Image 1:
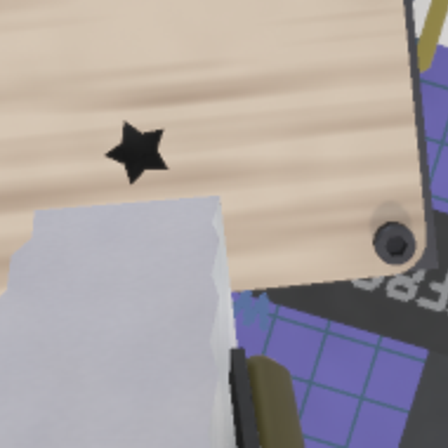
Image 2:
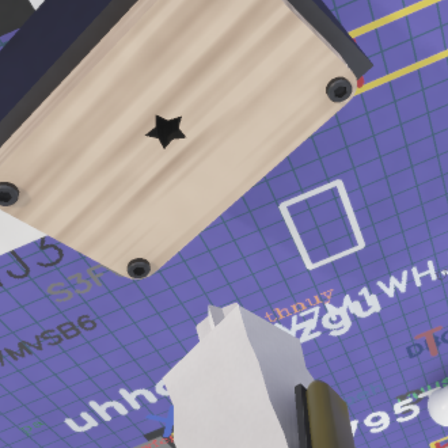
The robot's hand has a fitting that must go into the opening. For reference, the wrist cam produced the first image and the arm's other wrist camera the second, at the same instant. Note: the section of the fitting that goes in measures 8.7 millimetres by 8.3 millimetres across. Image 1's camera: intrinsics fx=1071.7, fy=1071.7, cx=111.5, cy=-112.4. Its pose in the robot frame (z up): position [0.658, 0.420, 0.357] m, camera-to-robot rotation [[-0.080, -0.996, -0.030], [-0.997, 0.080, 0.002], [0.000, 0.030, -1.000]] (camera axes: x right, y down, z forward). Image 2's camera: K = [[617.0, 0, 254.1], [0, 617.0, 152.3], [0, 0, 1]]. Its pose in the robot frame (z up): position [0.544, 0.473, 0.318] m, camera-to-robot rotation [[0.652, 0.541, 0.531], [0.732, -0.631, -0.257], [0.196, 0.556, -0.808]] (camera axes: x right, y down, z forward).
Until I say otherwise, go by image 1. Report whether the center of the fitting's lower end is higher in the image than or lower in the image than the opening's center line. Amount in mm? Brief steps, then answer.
Tip at (142, 243), opening at (138, 151)
Gap along the axis ≈ 58.7 mm
Pushed straight in, it lands at (132, 113)
Its miss has a component of 38.6 px up in the image
Scale that way ≈ 6.09 px/mm
Offset = 38.6 / 6.09 = 6.3 mm
Final answer: 6.3 mm higher
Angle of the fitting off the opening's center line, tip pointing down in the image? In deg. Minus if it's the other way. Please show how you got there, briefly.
Tip at (142, 243)
30 mm back along its center line: (114, 382)
If it were straight, that would be at (153, 379)
The difference has a component of 3.7 px down in the image
At about 12.3 px/mm, that's 3.7 / 12.3 = 0.3 mm
Its rear end leans asin(0.3 / 30) = 1° that way, so its tip points up in the image
Final answer: -1
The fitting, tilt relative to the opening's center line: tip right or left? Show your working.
Tip at (142, 243)
30 mm back along its center line: (114, 382)
If it were straight, that would be at (153, 379)
The difference has a component of 38.2 px left
At about 12.48 px/mm, that's 38.2 / 12.48 = 3.1 mm
Its rear end leans asin(3.1 / 30) = 6° that way, so its tip points right
Final answer: Right
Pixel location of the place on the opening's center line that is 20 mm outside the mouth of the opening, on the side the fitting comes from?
(141, 190)
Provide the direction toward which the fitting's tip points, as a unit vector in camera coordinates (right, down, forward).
[0.10, -0.04, 0.99]
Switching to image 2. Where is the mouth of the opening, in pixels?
(166, 130)
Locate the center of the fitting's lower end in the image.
(219, 318)
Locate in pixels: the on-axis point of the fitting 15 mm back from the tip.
(240, 383)
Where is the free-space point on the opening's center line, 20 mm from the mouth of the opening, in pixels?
(173, 177)
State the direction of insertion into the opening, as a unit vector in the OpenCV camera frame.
[-0.20, -0.56, 0.81]
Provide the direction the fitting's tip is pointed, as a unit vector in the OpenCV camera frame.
[-0.27, -0.49, 0.83]
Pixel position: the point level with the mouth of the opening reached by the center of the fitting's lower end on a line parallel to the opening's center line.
(185, 143)
